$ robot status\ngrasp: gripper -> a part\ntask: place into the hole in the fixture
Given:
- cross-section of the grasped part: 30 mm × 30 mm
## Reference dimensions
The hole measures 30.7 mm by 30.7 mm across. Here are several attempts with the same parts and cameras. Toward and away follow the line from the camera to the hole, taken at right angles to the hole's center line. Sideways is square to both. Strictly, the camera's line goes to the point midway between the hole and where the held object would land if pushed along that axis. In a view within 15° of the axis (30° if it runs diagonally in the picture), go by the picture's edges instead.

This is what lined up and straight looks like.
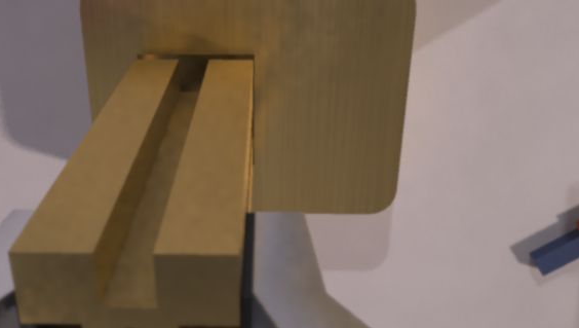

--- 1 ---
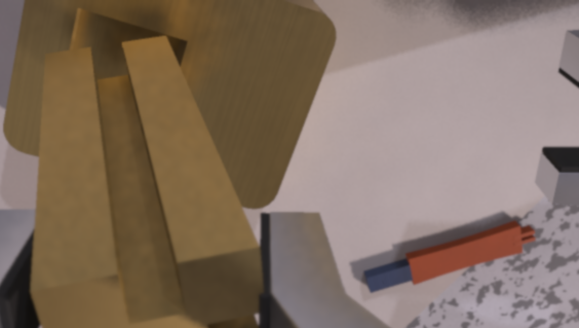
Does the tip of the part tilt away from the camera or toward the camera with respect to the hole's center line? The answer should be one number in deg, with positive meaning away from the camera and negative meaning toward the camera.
0
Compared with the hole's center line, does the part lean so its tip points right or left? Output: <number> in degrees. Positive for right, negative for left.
-6

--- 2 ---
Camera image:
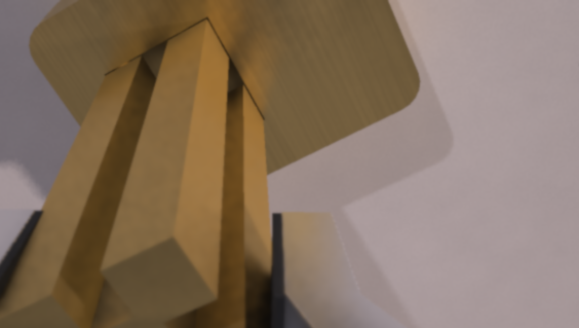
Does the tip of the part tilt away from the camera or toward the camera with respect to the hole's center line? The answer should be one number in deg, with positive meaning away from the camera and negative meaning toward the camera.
0
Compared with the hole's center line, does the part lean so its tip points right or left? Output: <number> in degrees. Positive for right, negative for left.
0

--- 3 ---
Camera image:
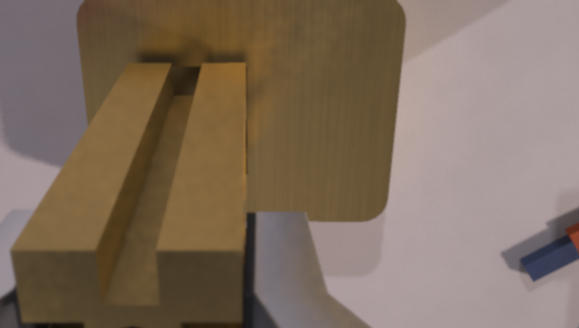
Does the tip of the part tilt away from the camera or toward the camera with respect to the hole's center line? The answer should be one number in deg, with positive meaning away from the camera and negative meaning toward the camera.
1
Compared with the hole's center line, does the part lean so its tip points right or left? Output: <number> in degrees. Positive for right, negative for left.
-1

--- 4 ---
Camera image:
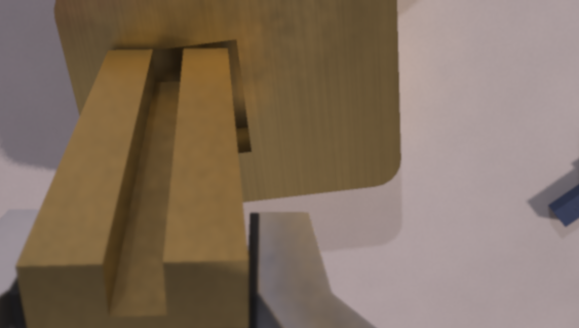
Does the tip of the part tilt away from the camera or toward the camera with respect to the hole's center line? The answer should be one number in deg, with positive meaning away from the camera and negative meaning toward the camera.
-1
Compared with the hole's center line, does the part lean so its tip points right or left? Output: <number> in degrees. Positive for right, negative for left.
-3

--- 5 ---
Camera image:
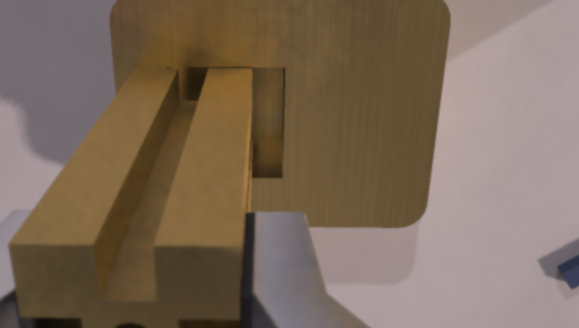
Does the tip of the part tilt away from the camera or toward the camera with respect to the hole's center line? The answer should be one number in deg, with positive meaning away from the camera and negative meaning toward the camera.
1

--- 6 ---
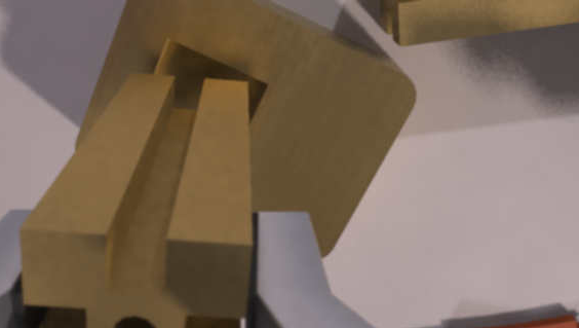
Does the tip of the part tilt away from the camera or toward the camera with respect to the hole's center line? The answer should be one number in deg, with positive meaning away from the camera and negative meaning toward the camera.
1
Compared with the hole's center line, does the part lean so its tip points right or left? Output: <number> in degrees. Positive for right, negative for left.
0

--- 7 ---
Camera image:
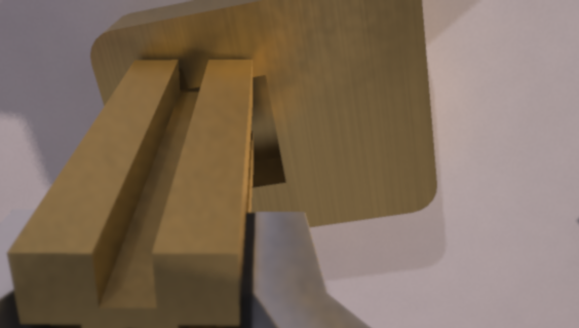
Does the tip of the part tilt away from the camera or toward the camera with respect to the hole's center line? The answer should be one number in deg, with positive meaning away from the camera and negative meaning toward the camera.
1
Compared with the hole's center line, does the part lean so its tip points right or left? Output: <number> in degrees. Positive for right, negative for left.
-3
